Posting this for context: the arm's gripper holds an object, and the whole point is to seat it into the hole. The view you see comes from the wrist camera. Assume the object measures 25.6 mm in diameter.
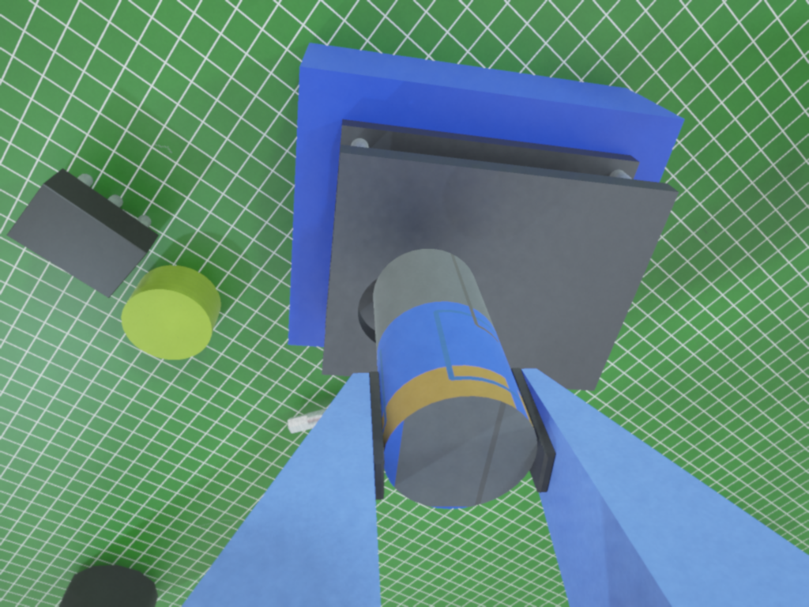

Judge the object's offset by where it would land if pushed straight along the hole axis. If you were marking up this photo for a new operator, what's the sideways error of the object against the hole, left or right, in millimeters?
Right, 5 mm
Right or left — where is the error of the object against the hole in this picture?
Right
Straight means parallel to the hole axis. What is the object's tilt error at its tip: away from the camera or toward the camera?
The tip is off by 2° away from the camera.
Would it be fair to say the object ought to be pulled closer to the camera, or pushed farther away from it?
pushed
